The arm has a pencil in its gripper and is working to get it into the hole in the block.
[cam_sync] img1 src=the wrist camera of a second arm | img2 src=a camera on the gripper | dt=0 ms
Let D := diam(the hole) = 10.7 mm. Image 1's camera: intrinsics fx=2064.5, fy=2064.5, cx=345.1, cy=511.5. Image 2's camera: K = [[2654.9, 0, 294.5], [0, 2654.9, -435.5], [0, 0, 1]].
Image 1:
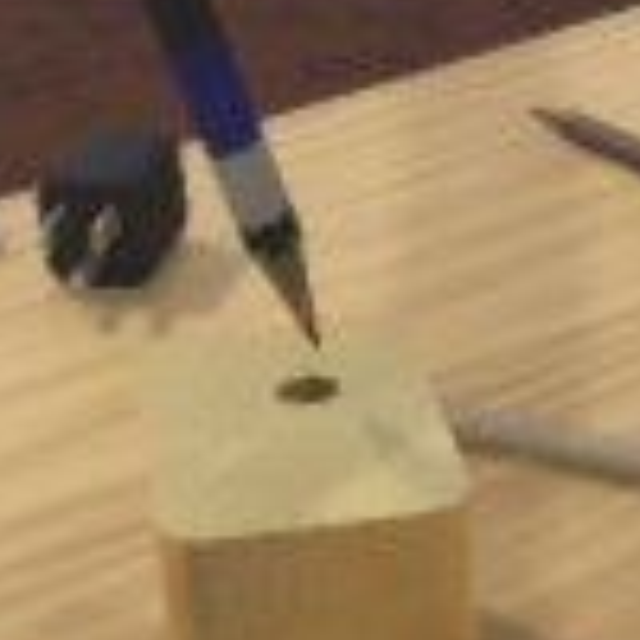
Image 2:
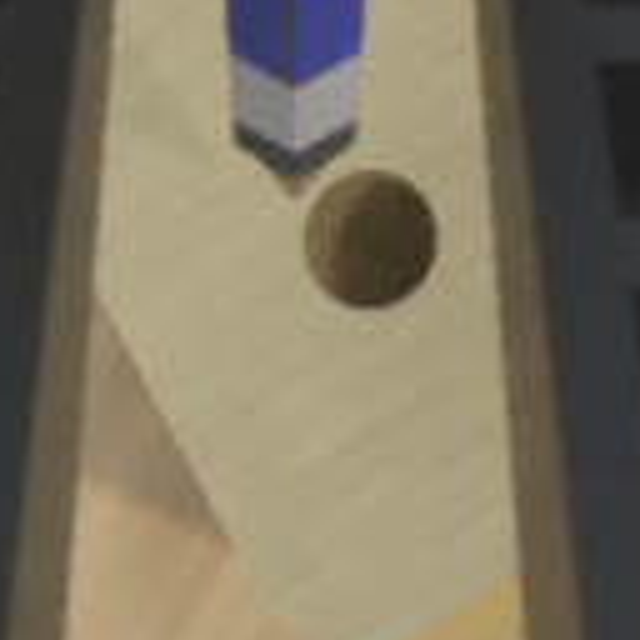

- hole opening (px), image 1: (307, 390)
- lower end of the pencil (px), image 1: (317, 346)
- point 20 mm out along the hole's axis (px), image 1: (298, 281)
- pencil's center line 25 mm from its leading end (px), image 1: (263, 215)
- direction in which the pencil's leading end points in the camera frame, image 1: [0.33, 0.79, 0.51]
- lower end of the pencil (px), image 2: (294, 192)
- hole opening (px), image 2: (370, 239)
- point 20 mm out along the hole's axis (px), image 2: (309, 202)
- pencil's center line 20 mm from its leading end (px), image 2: (294, 106)
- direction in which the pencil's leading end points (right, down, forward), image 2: [0.00, 0.50, 0.87]
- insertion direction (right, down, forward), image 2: [0.24, 0.36, 0.90]
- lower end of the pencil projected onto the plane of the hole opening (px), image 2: (325, 210)
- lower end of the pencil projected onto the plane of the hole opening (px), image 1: (321, 398)
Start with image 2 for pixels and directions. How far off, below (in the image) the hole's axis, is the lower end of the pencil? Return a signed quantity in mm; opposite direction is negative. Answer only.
-2
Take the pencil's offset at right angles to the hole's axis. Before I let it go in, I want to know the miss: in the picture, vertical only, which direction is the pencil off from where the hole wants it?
Up
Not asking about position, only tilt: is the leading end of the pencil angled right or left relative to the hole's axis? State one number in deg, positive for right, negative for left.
-14
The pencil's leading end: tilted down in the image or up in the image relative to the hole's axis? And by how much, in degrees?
8 deg down
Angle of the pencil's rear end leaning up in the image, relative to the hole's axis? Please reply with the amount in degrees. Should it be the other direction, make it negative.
8
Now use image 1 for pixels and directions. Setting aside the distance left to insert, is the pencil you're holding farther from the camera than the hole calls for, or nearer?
Nearer
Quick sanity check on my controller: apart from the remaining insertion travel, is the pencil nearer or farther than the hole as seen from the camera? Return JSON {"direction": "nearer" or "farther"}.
{"direction": "nearer"}
